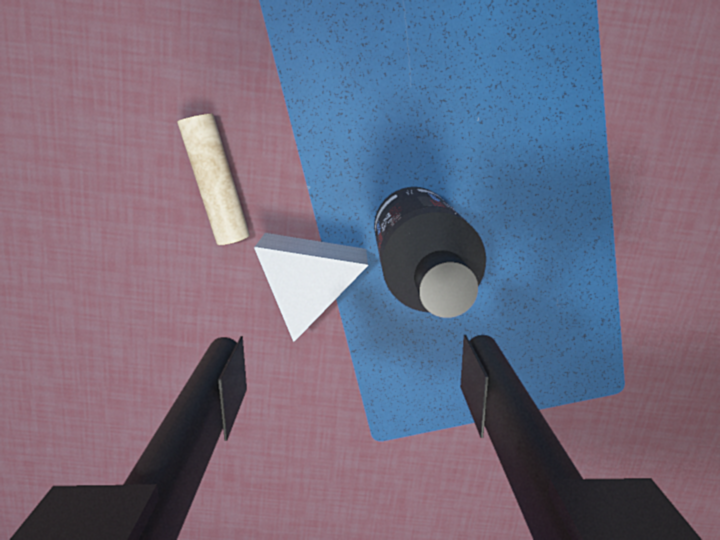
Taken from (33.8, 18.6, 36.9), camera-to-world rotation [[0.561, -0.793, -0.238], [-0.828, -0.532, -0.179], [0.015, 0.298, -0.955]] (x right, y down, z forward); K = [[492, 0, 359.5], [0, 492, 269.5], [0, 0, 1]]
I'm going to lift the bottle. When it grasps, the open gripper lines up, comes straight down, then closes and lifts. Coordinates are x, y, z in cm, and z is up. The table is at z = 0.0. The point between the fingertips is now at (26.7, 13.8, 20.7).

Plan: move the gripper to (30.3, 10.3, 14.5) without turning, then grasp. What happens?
It's held firmly, and lifts cleanly.

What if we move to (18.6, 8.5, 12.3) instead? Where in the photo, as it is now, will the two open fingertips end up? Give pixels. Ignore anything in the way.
(282, 442) and (417, 441)

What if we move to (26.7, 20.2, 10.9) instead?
(178, 214) and (327, 213)

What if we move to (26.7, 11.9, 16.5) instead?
(299, 338) and (473, 336)

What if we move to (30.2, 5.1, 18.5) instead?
(476, 378) and (662, 376)
